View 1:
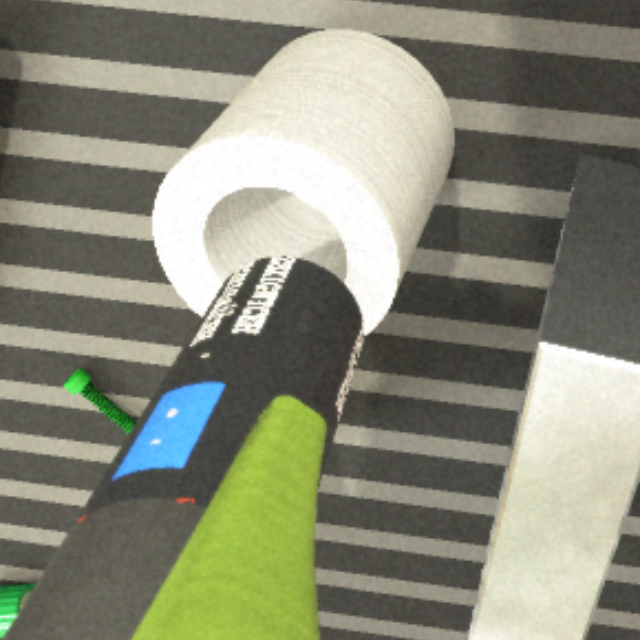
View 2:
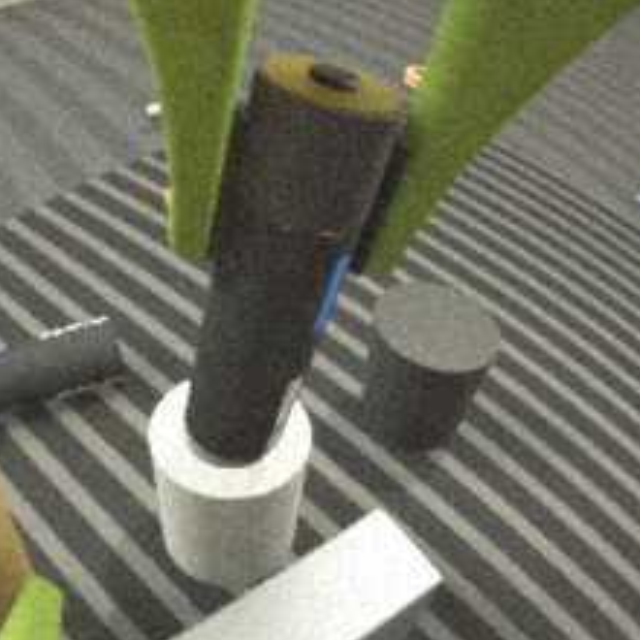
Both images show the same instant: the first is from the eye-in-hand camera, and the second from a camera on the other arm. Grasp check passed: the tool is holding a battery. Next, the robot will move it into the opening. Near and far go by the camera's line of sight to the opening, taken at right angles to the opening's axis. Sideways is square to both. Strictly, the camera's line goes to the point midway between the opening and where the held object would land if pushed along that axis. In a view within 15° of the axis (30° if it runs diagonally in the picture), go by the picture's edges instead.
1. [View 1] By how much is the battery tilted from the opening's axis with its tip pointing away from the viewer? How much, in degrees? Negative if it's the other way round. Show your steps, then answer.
Tip at [289, 324]
30 mm back along its center line: [225, 465]
If it were straight, that would be at [194, 494]
The difference has a component of 37.0 px toward the viewer
At about 7.08 px/mm, that's 37.0 / 7.08 = 5.2 mm
Its tail end leans asin(5.2 / 30) = 10° that way, so its tip points away from the viewer
So: 10

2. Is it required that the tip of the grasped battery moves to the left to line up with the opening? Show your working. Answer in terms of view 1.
Tip at [289, 324], opening at [275, 252]
Gap along the axis ≈ 9.8 mm
Pushed straight in, it lands at [313, 281]
Its miss has a component of 47.3 px to the right
Scale that way ≈ 8.03 px/mm
Offset = 47.3 / 8.03 = 5.9 mm
So: yes

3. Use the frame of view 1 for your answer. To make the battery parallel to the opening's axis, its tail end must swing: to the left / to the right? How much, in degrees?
left, 2°

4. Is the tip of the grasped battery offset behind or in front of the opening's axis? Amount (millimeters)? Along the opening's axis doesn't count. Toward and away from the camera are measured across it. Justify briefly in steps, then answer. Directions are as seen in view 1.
View 1: tip at [289, 324], opening at [275, 252]
View 2: tip at [233, 422], opening at [230, 430]
Let g be the gap along the axis, d the offset away from view 1's camera, and s the offset to the right in view 1
s ≈ 5.9 mm
In view 1 it looks 6.5 mm out along the axis: 0.6 g + 0.8 d - 0.03 s = 6.5
In view 2 it looks 1.5 mm out along the axis: 0.63 g - 0.19 d - 0.76 s = 1.5
Solving: g = 9.8 mm, d = 1.0 mm
So: behind, 1.0 mm

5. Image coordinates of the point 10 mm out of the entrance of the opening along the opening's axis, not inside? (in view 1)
[248, 295]

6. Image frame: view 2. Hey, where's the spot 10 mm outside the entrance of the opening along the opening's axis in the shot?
[230, 396]

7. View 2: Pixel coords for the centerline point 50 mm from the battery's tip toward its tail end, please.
[303, 183]

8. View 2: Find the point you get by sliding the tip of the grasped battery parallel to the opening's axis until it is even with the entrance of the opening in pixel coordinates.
[232, 454]
